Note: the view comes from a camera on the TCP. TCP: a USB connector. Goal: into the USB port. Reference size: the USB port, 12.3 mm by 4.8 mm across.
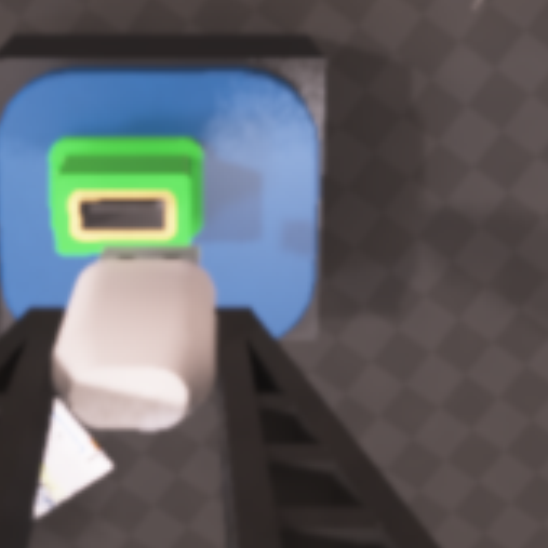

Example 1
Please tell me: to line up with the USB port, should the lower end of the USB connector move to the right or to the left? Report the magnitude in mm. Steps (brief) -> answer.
Tip at (151, 261), USB port at (122, 214)
Gap along the axis ≈ 20.2 mm
Pushed straight in, it lands at (154, 214)
Its miss has a component of 32.0 px to the right
Scale that way ≈ 7.16 px/mm
Offset = 32.0 / 7.16 = 4.5 mm
So: Left, 4.5 mm
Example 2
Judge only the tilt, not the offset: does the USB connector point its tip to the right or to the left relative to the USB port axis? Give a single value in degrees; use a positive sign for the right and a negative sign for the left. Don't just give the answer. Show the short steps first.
Tip at (151, 261)
30 mm back along its center line: (135, 357)
If it were straight, that would be at (144, 358)
The difference has a component of 9.5 px to the left
At about 10.08 px/mm, that's 9.5 / 10.08 = 0.9 mm
Its rear end leans asin(0.9 / 30) = 2° that way, so its tip points to the right
So: 2
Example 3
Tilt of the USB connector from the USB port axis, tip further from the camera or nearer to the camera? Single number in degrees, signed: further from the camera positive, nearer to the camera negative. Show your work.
If it were straight, the USB connector would be seen about 19° from end-on
It's seen about 19° from end-on
Its rear end leans 19 - 19 = 0°
So: 0
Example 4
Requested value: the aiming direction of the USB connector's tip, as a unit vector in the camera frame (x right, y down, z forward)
[0.03, -0.27, 0.96]
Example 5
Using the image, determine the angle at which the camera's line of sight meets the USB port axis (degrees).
17°
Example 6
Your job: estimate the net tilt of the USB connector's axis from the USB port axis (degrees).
2°
